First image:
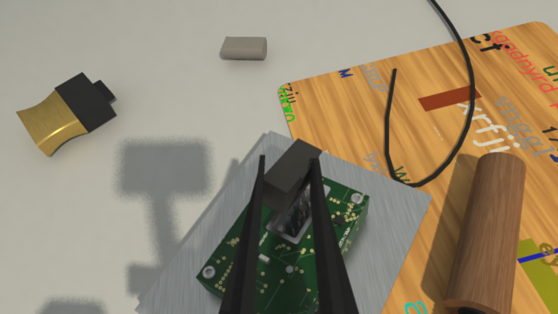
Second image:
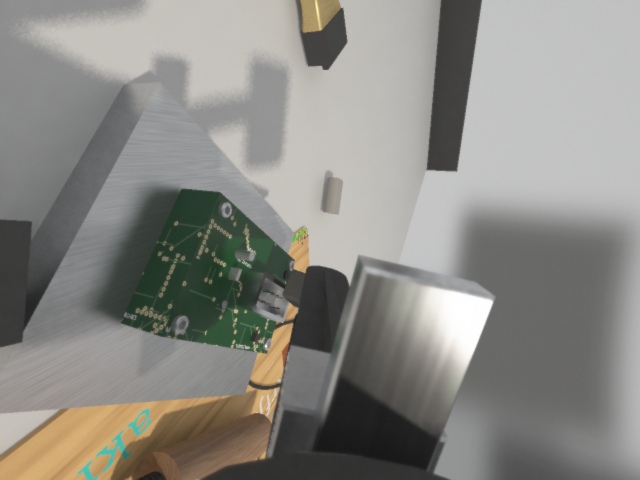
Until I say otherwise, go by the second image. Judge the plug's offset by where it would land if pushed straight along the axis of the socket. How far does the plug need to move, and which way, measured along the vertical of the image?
7.5 mm toward the bottom
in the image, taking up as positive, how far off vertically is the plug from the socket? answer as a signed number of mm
+7.5 mm
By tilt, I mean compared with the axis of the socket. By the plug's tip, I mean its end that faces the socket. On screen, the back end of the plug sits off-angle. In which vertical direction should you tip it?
Up
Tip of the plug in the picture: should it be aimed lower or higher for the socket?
lower
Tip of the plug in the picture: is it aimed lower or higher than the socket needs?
higher
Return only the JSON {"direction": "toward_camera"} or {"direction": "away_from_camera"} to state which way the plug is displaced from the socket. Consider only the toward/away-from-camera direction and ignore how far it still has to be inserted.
{"direction": "away_from_camera"}
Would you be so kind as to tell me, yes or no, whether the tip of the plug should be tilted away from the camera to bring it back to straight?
Yes
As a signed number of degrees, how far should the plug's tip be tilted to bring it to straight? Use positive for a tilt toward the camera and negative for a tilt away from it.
-10°
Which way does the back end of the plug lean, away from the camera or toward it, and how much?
Away from the camera, 10 degrees.
